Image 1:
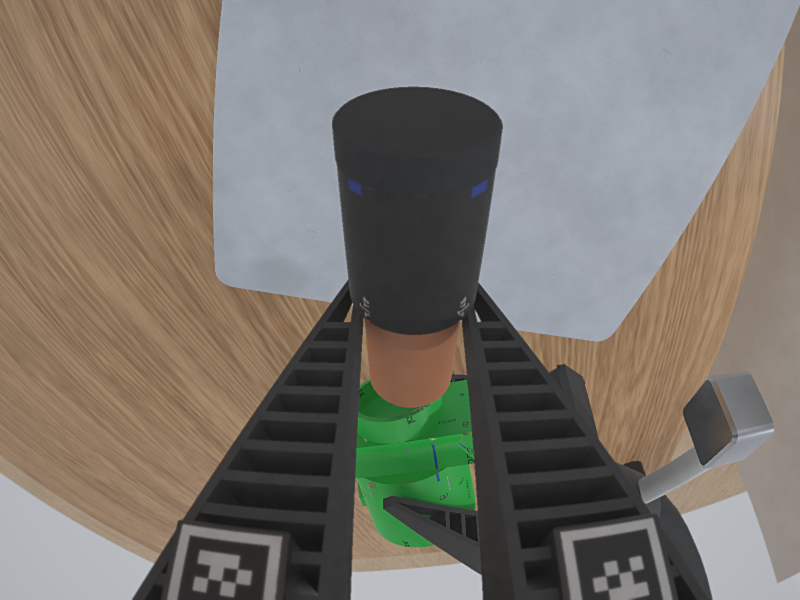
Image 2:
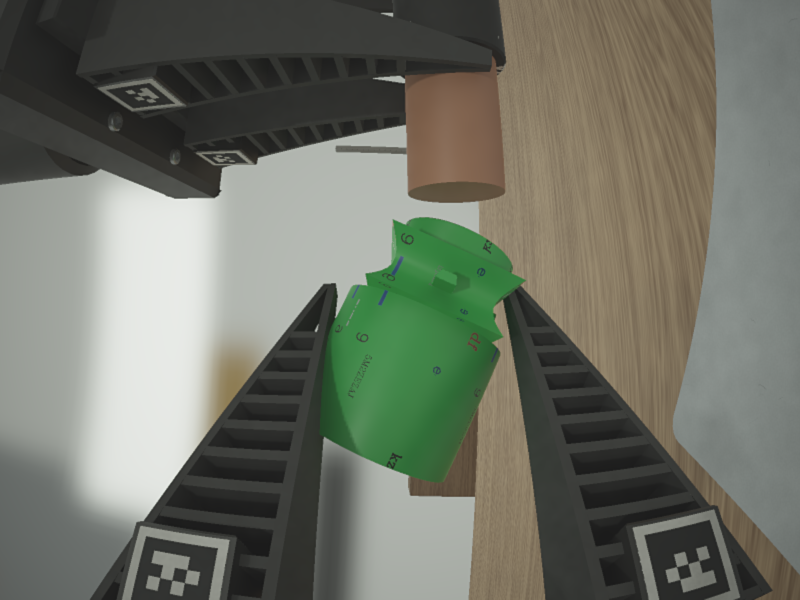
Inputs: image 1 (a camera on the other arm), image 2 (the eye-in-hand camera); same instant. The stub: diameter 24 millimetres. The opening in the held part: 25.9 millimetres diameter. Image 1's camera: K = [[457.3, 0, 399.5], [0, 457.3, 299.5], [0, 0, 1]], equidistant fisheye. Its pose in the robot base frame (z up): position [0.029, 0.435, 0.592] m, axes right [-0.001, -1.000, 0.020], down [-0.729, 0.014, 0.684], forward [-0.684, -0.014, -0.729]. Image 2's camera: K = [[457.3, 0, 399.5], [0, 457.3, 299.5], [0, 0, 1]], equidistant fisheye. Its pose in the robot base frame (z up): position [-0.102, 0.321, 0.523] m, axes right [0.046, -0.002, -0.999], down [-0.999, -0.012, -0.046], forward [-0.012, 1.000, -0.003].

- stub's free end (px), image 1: (410, 372)
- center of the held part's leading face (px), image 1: (393, 393)
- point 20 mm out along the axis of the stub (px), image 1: (409, 406)
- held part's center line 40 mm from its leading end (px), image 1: (417, 483)
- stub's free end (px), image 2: (456, 193)
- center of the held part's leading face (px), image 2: (458, 248)
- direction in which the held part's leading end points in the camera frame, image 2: [0.42, -0.89, 0.19]
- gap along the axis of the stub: 13.0 mm
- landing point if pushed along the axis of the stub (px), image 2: (457, 197)
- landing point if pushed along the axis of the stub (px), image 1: (392, 370)
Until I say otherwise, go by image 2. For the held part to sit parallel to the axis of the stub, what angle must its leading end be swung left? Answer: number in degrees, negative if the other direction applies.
24
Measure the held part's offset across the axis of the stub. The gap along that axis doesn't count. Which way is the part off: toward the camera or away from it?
Away from the camera, 5.3 mm.
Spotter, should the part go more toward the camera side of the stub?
Yes
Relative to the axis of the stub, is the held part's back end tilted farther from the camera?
no
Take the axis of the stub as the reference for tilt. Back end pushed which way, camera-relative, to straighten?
Away from the camera.
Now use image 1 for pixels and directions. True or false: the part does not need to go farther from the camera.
True
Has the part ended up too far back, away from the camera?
Yes
